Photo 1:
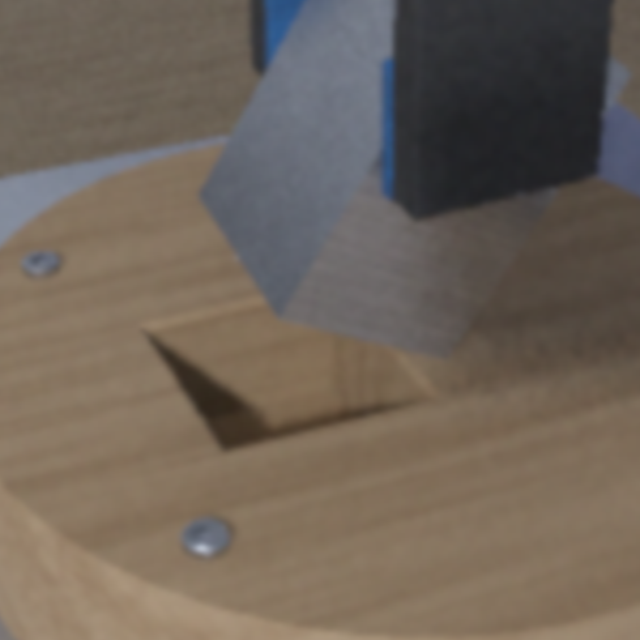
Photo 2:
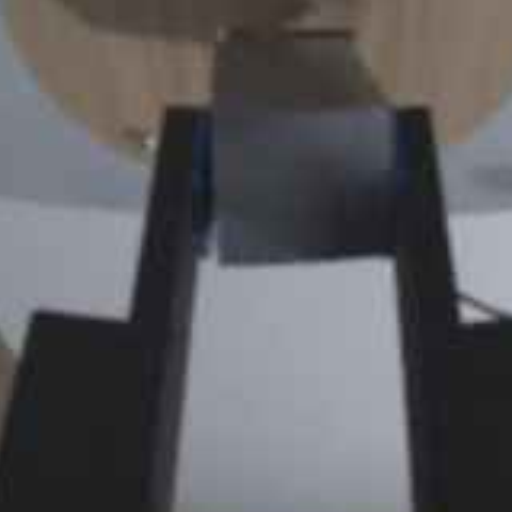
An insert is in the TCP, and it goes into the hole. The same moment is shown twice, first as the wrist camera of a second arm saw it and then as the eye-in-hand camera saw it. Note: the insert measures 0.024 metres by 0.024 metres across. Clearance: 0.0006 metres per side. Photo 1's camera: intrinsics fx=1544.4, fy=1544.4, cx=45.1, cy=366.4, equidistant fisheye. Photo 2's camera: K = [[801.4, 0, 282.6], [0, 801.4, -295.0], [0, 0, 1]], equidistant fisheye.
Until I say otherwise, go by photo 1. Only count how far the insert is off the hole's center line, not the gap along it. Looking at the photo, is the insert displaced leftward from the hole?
No
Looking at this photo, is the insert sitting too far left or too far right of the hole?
It's sitting too far right.
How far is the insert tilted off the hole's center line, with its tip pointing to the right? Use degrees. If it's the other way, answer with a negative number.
-27
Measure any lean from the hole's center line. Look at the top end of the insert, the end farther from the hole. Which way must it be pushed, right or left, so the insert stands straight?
Left
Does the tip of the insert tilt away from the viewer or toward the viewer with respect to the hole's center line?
toward
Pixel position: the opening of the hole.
x=285, y=359
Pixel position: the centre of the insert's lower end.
x=321, y=276
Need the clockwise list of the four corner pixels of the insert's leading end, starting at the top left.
x=197, y=195, x=357, y=240, x=446, y=360, x=278, y=319
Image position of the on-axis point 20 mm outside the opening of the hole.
x=290, y=207
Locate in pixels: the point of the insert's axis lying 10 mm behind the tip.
x=365, y=204
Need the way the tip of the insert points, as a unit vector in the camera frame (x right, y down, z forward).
[-0.41, 0.77, 0.49]
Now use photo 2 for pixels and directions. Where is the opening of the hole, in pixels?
x=283, y=78
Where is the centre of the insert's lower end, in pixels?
x=282, y=102
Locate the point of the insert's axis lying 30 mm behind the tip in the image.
x=297, y=167
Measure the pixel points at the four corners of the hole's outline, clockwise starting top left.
x=214, y=30, x=352, y=31, x=346, y=120, x=221, y=119
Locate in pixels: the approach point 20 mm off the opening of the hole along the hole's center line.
x=281, y=156
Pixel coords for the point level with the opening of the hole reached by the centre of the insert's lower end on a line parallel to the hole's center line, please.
x=283, y=63
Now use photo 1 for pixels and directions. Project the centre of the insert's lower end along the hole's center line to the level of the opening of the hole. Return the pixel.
x=317, y=352
